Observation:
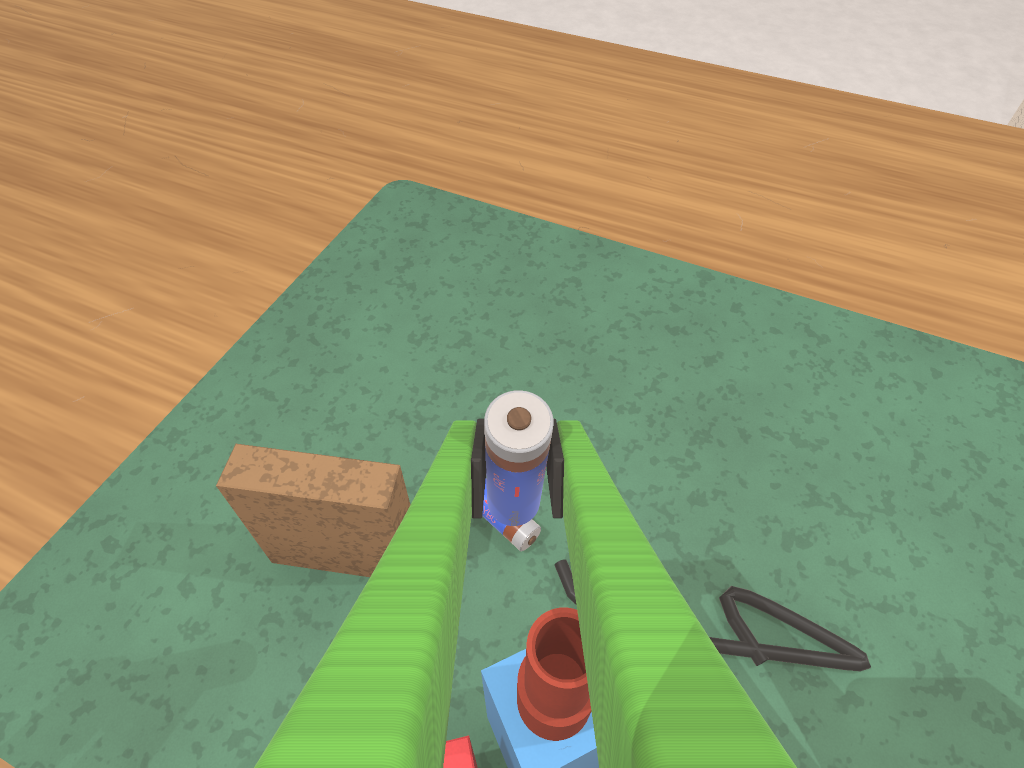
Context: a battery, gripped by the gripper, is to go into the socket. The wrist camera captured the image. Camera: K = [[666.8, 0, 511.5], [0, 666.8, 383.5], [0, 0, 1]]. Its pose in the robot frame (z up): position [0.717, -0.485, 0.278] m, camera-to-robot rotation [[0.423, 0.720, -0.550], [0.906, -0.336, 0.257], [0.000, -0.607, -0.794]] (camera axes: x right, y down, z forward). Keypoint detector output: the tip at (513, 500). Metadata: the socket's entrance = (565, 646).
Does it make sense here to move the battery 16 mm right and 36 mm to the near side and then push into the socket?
No. Swing the battery's top 8° to the far side, pivoting on its tip. Then make that move, and guide it straight in.
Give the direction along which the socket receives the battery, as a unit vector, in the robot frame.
[0.00, 0.00, -1.00]
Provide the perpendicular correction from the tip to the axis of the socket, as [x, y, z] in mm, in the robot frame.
[38.9, -4.3, 0.0]
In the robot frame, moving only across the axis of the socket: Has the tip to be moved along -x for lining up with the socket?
No
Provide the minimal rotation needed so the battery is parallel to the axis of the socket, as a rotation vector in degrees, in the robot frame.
[-3, -8, 0]
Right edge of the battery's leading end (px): (539, 503)
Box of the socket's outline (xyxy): [535, 615, 596, 678]
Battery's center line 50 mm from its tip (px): (518, 420)
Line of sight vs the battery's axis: 19°
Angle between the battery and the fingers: 45°
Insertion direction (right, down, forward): [0.00, 0.61, 0.79]
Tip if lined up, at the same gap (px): (566, 641)
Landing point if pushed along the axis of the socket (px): (513, 507)
